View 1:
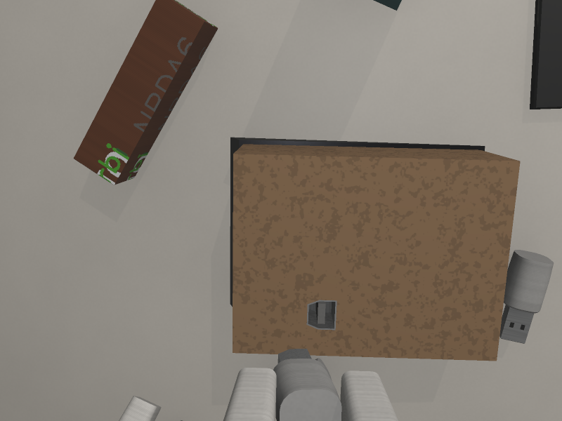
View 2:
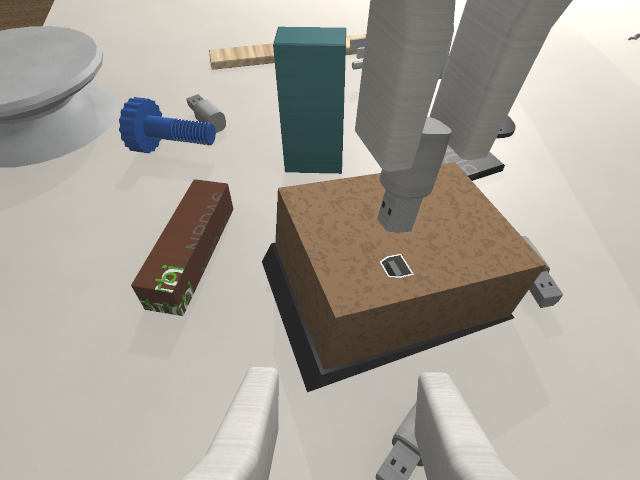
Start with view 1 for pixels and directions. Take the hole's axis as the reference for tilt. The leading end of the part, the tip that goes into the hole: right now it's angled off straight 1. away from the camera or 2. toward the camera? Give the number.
1
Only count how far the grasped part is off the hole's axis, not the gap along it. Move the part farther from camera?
No
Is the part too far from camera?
Yes
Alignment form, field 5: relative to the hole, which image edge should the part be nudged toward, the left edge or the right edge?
Right edge
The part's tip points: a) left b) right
a
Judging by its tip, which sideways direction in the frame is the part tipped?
Left
